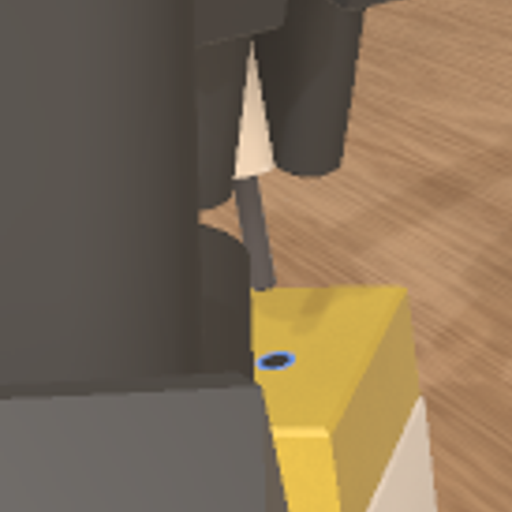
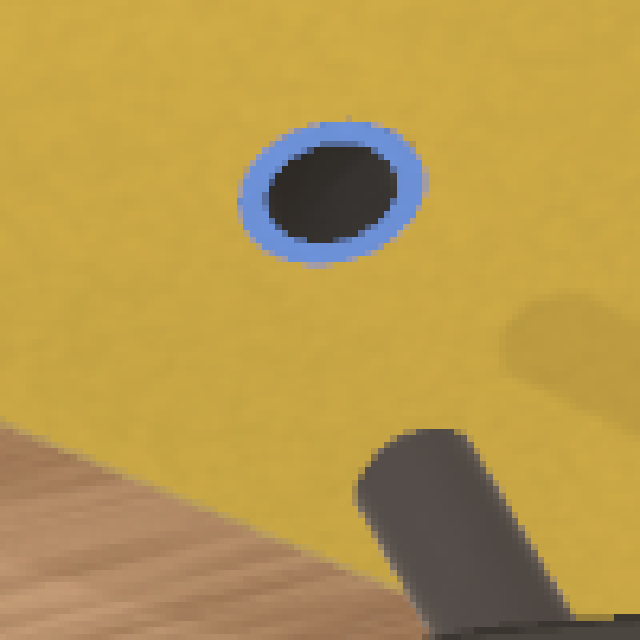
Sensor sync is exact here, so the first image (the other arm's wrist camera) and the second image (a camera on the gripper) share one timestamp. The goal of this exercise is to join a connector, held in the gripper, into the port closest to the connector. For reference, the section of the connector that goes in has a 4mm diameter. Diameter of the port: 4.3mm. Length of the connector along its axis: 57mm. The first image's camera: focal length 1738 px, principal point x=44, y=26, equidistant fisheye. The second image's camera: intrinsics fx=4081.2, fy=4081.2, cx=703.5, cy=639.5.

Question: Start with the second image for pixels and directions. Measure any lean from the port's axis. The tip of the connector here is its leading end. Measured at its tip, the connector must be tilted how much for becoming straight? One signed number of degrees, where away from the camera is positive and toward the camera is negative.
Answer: +5°
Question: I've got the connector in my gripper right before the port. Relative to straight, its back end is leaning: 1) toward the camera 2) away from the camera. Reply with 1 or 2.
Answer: 2
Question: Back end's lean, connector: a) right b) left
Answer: a
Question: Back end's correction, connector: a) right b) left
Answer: b
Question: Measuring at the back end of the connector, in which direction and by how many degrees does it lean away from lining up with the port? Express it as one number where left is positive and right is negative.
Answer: -11°
